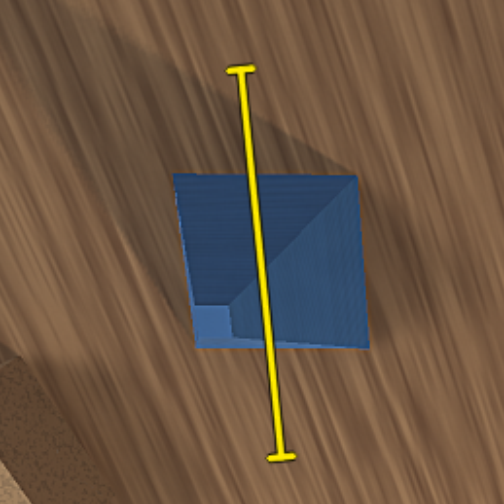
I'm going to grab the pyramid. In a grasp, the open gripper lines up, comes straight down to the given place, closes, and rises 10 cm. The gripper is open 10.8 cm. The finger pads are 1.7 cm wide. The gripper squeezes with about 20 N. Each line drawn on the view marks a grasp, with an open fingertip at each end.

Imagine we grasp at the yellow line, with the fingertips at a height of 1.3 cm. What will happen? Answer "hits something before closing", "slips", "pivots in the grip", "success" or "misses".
success
